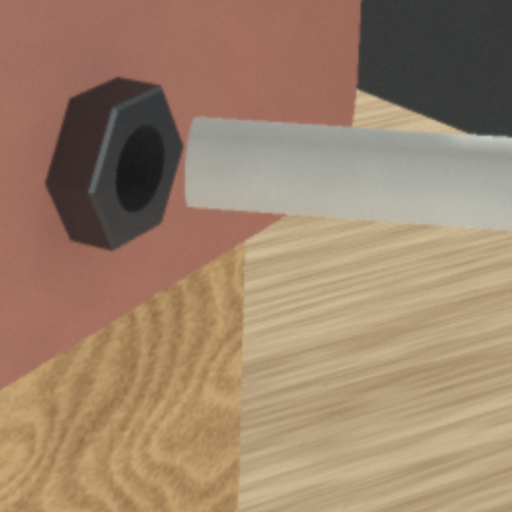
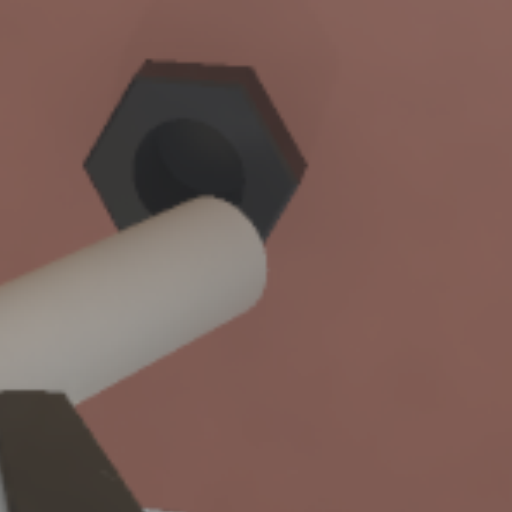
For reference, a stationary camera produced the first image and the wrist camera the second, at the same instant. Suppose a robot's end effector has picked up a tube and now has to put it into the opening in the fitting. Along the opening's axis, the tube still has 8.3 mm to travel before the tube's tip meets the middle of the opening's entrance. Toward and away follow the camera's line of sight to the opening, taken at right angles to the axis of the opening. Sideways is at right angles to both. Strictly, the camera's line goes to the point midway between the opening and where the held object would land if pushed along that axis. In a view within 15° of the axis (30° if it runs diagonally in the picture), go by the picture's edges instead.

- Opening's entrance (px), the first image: [140, 168]
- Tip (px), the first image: [192, 161]
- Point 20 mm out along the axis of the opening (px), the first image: [314, 206]
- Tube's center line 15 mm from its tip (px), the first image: [347, 172]
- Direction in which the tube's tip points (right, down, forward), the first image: [-0.97, -0.08, 0.23]
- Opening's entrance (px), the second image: [188, 175]
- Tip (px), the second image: [216, 256]
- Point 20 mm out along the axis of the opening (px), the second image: [139, 256]
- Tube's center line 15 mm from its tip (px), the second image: [105, 311]
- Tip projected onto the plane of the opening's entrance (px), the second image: [232, 222]
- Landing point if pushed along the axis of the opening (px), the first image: [121, 146]
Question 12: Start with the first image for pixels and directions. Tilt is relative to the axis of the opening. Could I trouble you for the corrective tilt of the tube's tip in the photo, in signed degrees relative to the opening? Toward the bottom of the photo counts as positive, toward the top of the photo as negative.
-7.9°
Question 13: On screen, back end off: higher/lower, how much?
Higher, 7.9°
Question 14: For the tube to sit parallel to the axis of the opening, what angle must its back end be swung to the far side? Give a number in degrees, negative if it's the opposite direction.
-20.5
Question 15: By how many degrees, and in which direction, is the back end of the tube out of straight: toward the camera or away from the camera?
20.5°, away from the camera
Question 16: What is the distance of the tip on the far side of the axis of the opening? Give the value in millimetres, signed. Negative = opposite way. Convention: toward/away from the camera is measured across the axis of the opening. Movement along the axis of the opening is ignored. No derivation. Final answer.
-4.6
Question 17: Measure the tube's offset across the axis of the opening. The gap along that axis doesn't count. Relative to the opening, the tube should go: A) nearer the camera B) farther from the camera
B
